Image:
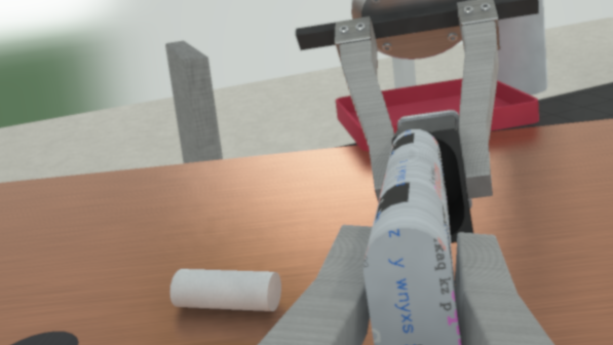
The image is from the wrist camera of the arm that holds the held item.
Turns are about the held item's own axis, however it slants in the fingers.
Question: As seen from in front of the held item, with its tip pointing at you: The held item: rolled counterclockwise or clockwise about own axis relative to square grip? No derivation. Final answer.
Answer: Clockwise
